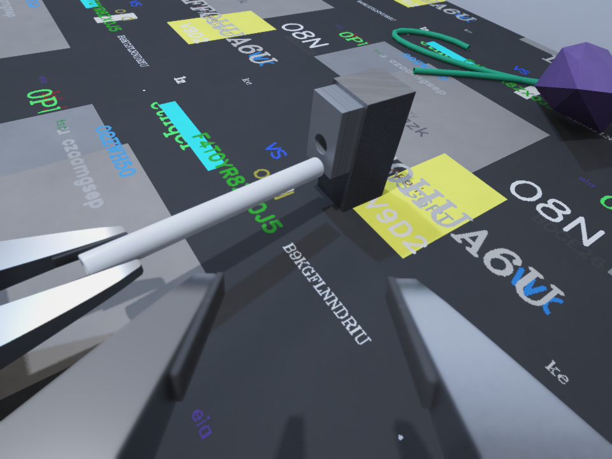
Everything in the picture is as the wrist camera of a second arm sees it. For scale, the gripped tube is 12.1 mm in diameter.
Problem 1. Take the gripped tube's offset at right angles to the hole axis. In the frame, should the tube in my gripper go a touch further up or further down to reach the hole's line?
up
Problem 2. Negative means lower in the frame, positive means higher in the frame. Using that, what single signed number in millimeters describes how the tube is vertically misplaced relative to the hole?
-12.0 mm
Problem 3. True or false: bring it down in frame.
False
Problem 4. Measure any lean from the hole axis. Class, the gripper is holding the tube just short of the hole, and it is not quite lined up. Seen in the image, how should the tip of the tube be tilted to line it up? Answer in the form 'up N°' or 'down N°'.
down 3.1°
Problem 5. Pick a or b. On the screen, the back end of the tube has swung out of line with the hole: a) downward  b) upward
a
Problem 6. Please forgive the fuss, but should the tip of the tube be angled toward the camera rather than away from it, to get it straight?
Yes
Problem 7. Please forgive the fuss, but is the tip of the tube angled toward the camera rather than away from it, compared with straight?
No
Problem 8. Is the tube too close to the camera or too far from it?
Too far
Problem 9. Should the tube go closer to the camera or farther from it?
Closer
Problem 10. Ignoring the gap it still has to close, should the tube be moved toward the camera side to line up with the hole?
Yes
